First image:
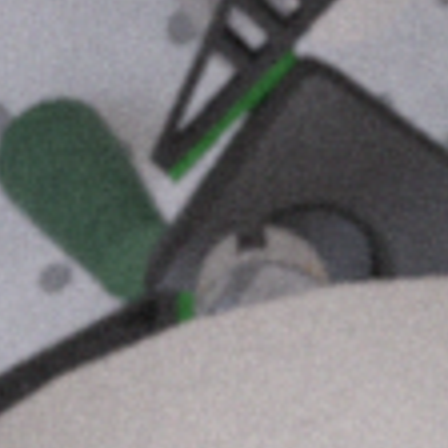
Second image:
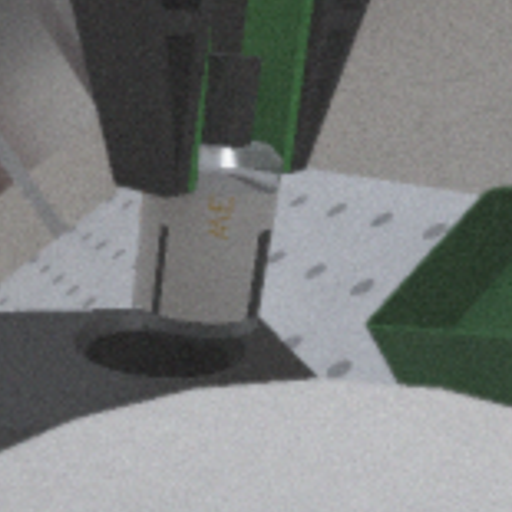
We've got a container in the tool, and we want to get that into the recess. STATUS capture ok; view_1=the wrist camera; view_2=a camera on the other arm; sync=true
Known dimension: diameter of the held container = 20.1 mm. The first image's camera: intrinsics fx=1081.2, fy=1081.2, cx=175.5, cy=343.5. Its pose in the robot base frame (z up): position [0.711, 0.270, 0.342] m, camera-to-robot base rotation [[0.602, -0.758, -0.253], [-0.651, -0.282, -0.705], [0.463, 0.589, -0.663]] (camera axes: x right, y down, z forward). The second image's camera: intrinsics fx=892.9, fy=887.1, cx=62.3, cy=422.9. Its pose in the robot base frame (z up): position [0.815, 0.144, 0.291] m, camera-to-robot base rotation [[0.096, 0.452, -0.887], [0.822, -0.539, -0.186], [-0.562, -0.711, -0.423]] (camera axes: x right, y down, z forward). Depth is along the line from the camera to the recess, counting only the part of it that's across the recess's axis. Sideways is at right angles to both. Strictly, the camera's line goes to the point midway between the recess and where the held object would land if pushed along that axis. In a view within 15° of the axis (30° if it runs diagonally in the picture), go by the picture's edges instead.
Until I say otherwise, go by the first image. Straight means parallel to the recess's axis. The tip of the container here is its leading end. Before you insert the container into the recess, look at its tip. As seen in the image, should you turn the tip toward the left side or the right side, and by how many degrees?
The left side, 3 degrees
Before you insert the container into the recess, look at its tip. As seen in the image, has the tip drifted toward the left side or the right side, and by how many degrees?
The right side, 3 degrees
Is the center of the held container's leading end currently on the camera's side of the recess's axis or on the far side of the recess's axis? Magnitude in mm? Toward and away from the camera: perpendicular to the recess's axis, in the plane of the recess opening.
3 mm to the camera's side
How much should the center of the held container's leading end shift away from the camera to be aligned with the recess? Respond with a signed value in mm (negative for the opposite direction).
3
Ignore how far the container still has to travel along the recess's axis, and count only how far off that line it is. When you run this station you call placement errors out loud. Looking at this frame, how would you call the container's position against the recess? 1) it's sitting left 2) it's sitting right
1
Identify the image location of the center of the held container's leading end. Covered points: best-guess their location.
[261, 284]
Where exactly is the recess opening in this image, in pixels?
[311, 284]
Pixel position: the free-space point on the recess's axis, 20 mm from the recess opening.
[327, 321]
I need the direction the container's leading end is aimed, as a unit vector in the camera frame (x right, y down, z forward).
[0.05, -0.32, 0.95]
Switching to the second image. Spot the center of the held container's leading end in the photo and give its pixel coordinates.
[192, 328]
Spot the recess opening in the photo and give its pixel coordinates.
[158, 343]
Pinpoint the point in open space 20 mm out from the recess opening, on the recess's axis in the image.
[168, 215]
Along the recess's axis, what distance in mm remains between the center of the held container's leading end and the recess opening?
1 mm
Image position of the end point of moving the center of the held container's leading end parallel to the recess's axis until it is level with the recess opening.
[192, 331]
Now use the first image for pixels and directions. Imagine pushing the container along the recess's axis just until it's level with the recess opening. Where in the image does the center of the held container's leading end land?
[261, 284]
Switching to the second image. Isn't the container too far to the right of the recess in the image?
Yes
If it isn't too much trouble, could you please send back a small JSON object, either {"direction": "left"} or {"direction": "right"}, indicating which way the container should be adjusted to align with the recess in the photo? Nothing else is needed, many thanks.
{"direction": "left"}
